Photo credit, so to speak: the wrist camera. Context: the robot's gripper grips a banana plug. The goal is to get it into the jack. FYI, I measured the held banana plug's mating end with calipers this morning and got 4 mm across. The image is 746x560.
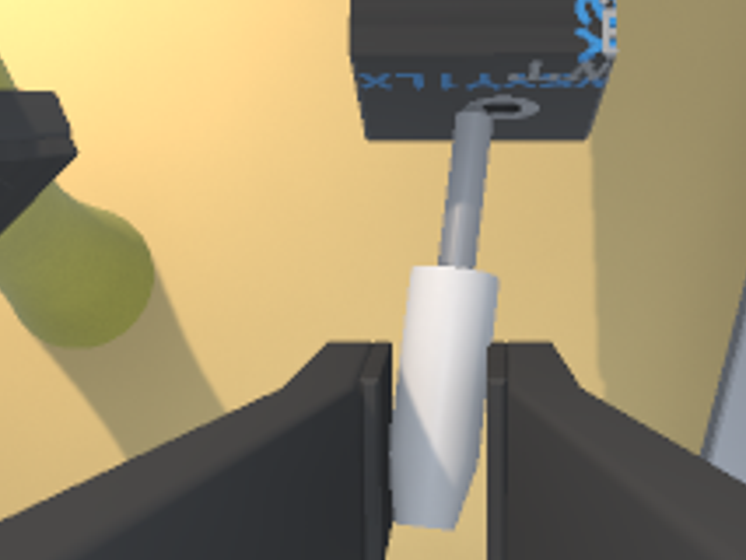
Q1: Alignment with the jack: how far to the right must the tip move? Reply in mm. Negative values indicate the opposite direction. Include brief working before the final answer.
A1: Tip at (475, 111), jack at (501, 108)
Gap along the axis ≈ 0.3 mm
Pushed straight in, it lands at (475, 108)
Its miss has a component of 26.5 px to the left
Scale that way ≈ 9.23 px/mm
Offset = 26.5 / 9.23 = 2.9 mm
Final answer: 2.9

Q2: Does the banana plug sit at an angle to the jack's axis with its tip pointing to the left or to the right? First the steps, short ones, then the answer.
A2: Tip at (475, 111)
30 mm back along its center line: (441, 387)
If it were straight, that would be at (478, 388)
The difference has a component of 37.5 px to the left
At about 9.65 px/mm, that's 37.5 / 9.65 = 3.9 mm
Its tail end leans asin(3.9 / 30) = 7° that way, so its tip points to the right
Final answer: Right

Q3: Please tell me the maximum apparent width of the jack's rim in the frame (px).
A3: 41

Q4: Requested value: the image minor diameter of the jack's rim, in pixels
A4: 12

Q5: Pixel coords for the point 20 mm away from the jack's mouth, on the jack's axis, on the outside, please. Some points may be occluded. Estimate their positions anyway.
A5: (505, 289)

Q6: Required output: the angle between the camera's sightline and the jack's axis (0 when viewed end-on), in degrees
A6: 72

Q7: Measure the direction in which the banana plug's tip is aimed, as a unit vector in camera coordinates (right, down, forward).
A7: [0.11, -0.97, 0.21]
